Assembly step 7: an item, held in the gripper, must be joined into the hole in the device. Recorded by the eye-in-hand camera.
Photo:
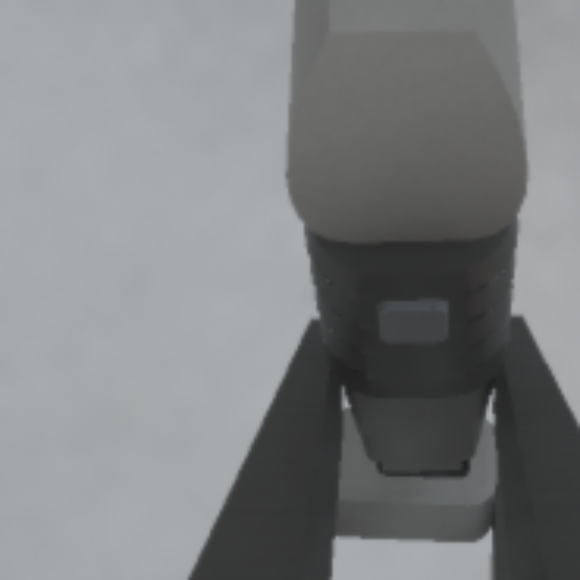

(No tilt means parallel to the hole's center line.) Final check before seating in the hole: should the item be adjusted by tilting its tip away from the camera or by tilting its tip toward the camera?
It should be adjusted by tilting its tip 2° toward the camera.
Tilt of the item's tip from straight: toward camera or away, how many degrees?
Away, 2°
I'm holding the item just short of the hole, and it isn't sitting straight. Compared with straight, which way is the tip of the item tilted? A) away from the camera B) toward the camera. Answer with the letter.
A
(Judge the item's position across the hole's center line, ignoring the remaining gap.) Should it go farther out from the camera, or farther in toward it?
Farther out from the camera, 3.1 mm.
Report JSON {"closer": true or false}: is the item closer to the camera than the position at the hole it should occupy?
{"closer": true}
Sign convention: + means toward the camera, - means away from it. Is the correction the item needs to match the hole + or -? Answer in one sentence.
The correction is -.
